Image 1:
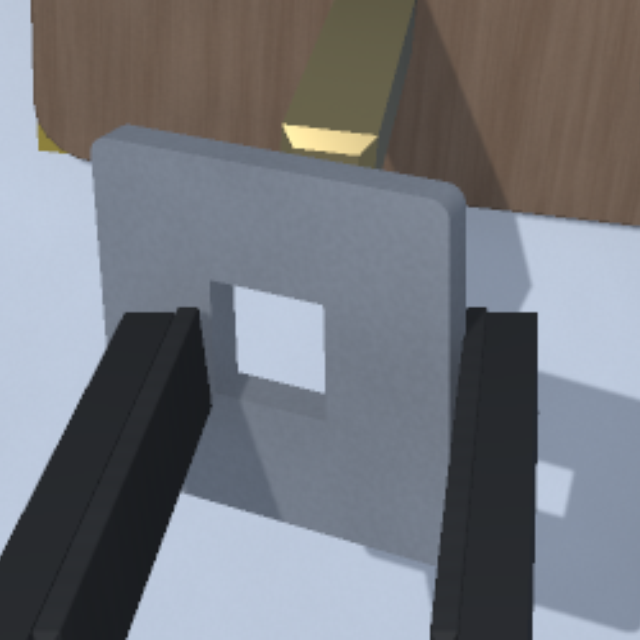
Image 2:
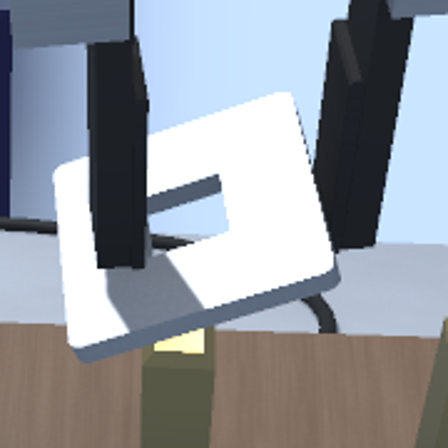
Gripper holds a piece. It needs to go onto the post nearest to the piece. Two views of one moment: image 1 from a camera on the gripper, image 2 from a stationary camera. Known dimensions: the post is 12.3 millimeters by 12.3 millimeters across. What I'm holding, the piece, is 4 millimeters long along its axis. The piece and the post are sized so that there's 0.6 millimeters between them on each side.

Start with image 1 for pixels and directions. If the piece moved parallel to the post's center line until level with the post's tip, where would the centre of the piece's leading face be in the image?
[334, 185]

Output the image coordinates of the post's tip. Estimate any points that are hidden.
[324, 179]

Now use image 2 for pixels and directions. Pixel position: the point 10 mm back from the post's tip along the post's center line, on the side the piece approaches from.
[180, 295]

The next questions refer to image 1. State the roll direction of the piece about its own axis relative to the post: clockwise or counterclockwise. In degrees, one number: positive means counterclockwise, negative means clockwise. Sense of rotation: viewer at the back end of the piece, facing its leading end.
8

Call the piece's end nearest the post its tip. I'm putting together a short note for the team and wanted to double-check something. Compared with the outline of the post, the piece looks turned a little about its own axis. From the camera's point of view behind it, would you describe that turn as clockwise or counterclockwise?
Counterclockwise

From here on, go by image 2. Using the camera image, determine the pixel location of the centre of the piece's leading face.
[192, 232]

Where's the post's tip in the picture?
[178, 331]

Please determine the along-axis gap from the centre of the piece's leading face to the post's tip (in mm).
27.8

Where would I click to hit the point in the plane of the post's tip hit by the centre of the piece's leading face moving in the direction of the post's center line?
[186, 335]

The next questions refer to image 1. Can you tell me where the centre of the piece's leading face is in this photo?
[289, 330]

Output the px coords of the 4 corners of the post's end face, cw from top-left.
[293, 147], [358, 155], [354, 210], [290, 202]

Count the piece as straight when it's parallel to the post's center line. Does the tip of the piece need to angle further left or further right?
Further left

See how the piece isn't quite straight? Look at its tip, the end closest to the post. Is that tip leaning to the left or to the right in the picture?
Right

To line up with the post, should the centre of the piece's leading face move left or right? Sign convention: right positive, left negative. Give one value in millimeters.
-1.5

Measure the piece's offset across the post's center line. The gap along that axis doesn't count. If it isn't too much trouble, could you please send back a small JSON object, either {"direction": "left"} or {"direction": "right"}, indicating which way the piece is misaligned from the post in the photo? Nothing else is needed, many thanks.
{"direction": "right"}

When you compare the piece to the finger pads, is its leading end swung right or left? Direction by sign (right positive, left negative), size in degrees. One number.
19

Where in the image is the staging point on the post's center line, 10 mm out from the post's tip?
[309, 225]

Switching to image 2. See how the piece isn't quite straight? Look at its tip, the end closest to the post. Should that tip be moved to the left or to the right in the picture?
Left
